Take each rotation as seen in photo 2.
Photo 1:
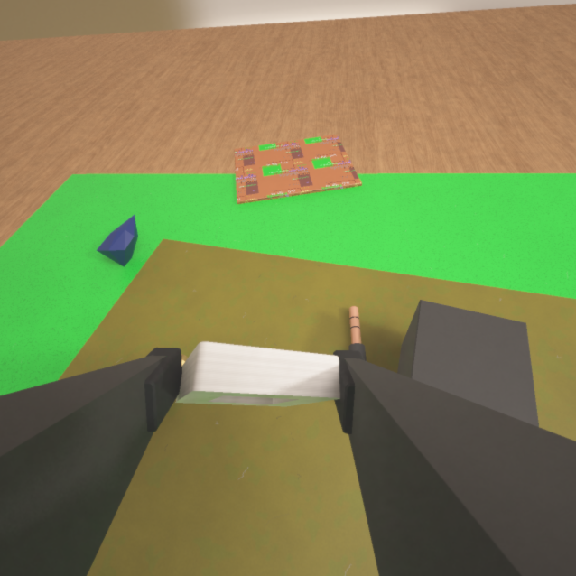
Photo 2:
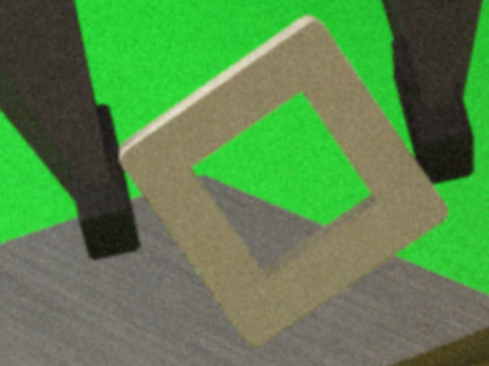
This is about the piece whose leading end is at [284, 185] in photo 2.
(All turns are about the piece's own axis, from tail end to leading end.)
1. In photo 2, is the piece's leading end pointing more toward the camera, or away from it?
toward

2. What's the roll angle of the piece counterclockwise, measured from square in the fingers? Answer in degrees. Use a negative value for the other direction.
22.2

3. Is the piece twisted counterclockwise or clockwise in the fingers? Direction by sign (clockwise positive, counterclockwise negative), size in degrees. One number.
-22.2
